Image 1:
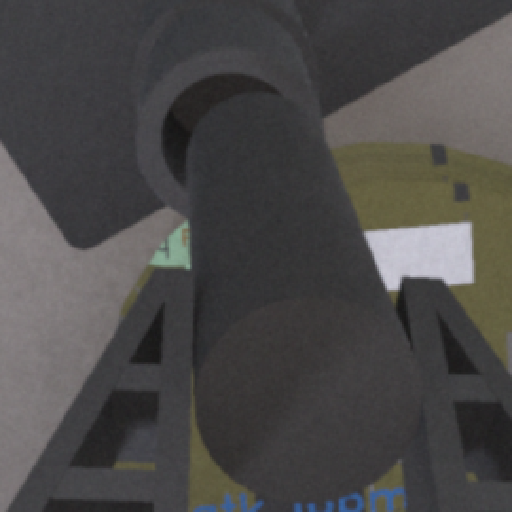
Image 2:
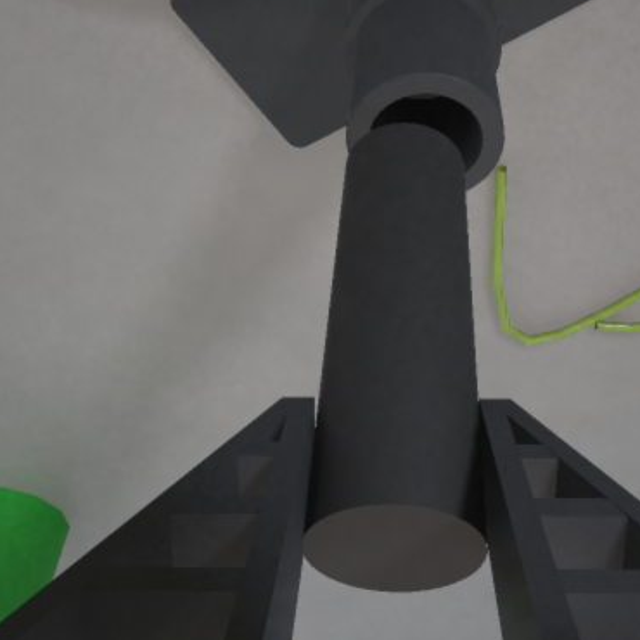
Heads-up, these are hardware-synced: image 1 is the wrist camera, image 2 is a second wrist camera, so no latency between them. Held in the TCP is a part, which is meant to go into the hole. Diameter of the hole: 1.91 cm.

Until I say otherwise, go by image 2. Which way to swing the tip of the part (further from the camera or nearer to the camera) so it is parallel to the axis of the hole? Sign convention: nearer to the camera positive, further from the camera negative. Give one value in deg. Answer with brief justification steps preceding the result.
Tip at [404, 171]
50 mm back along its center line: [397, 453]
If it were straight, that would be at [405, 451]
The difference has a component of 2.1 px further from the camera
At about 5.05 px/mm, that's 2.1 / 5.05 = 0.4 mm
Its rear end leans asin(0.4 / 50) = 0° that way
Answer: 0

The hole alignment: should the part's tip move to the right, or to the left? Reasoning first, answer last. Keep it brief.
Tip at [404, 171], hole at [425, 142]
Gap along the axis ≈ 8.1 mm
Pushed straight in, it lands at [404, 141]
Its miss has a component of 20.3 px to the left
Scale that way ≈ 6.06 px/mm
Offset = 20.3 / 6.06 = 3.3 mm
Answer: Right

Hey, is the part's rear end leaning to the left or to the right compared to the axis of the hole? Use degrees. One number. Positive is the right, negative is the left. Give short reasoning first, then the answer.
Tip at [404, 171]
50 mm back along its center line: [397, 453]
If it were straight, that would be at [405, 451]
The difference has a component of 7.9 px to the left
At about 9.01 px/mm, that's 7.9 / 9.01 = 0.9 mm
Its rear end leans asin(0.9 / 50) = 1° that way, so its tip points to the right
Answer: -1
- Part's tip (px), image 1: [257, 160]
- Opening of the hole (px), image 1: [230, 139]
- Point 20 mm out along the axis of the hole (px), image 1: [234, 191]
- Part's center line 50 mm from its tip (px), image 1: [295, 338]
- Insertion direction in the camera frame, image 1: [-0.01, -0.25, 0.97]
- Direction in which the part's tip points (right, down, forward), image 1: [-0.03, -0.24, 0.97]
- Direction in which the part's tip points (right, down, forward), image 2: [0.02, -0.66, 0.75]
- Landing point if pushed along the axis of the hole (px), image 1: [254, 141]

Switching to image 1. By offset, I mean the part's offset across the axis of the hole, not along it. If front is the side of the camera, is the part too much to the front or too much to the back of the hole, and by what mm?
Too much to the back, 0.7 mm.
